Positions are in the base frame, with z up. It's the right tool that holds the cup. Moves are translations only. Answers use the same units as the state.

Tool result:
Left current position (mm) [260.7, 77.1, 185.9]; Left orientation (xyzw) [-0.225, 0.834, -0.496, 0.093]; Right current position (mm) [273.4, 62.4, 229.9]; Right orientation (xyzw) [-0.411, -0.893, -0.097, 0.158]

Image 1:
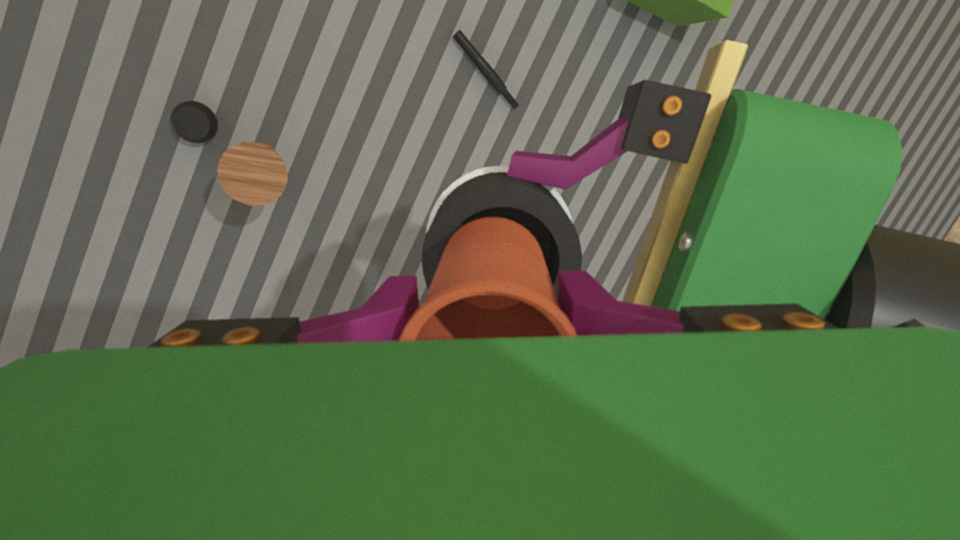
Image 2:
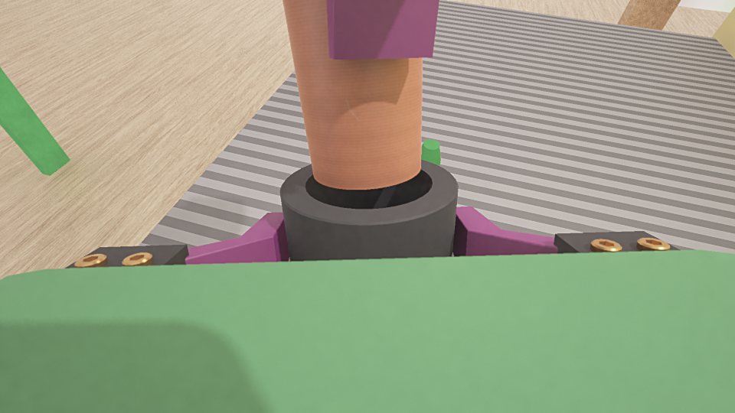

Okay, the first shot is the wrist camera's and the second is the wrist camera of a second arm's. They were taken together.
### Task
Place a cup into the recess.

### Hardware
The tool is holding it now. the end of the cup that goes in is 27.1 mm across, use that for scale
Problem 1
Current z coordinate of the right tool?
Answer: 229.9
